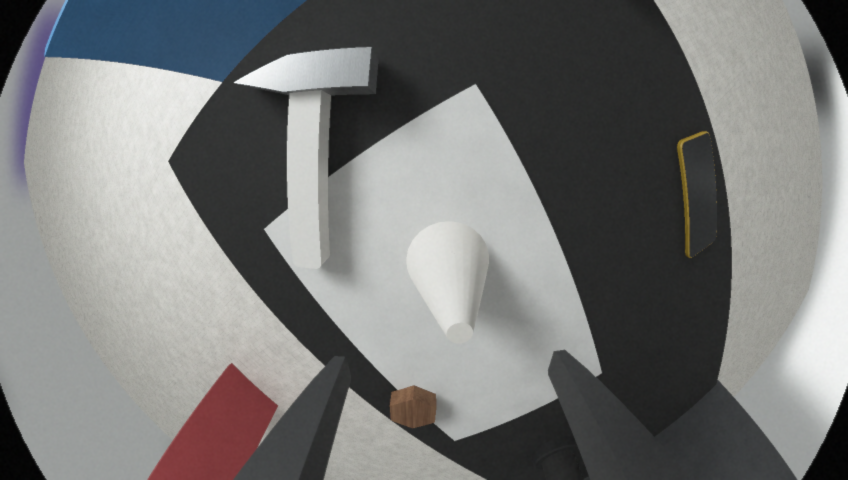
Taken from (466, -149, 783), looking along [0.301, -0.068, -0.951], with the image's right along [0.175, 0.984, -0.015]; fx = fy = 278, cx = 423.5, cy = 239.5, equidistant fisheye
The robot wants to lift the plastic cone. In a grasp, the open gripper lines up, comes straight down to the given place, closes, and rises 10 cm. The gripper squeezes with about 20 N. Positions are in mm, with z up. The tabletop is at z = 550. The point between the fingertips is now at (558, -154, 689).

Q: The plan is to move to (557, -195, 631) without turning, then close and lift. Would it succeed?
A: No
